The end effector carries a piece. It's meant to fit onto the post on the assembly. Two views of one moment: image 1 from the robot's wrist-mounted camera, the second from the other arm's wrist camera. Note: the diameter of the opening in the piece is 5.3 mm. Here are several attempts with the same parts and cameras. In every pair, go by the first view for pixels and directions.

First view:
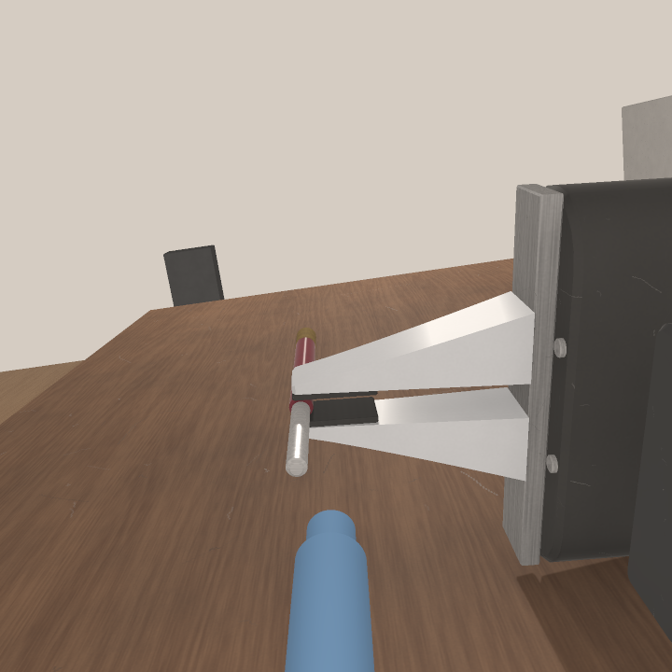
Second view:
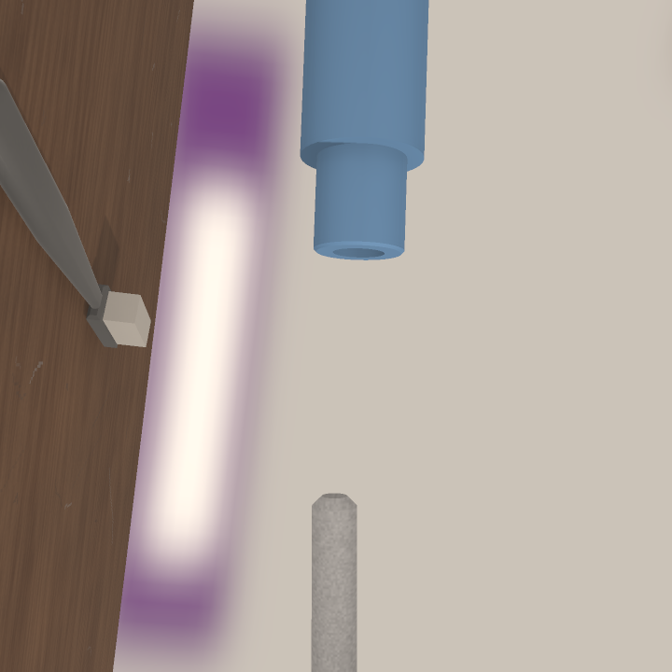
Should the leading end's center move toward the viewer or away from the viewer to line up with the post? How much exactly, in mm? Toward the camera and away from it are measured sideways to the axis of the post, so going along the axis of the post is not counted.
3 mm away
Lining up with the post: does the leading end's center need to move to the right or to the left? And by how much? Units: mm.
8 mm left
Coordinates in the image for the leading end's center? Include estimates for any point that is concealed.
(331, 530)
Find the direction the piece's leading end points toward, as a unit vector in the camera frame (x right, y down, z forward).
[0.00, -0.31, 0.95]

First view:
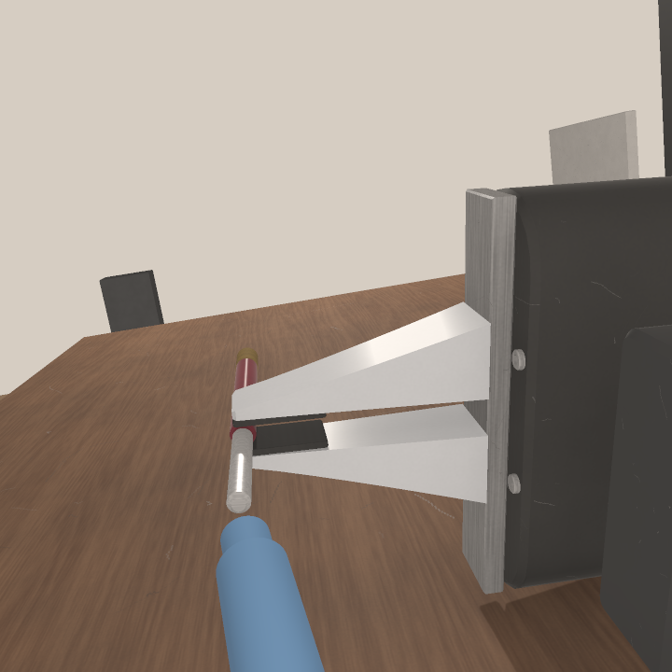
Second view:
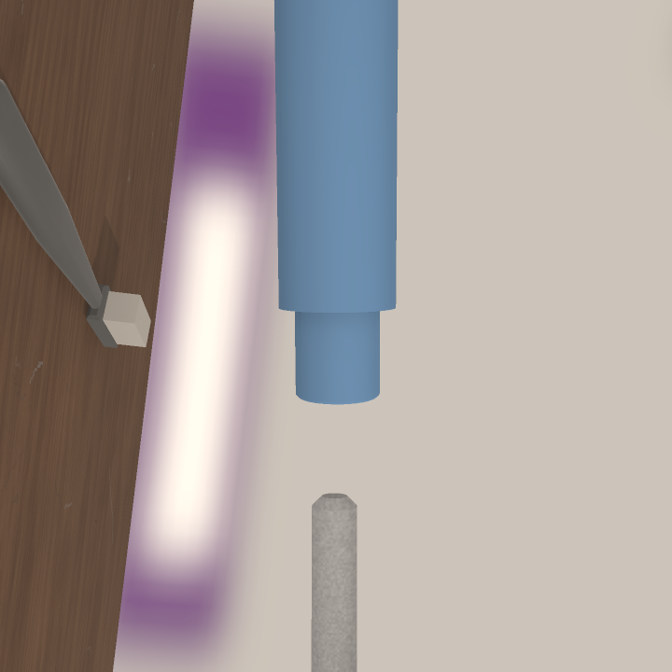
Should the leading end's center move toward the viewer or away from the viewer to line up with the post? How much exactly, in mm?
1 mm away
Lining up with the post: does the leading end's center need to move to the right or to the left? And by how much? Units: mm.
2 mm left
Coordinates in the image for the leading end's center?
(245, 536)
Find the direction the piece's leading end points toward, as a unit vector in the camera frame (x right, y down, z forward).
[-0.26, -0.30, 0.92]
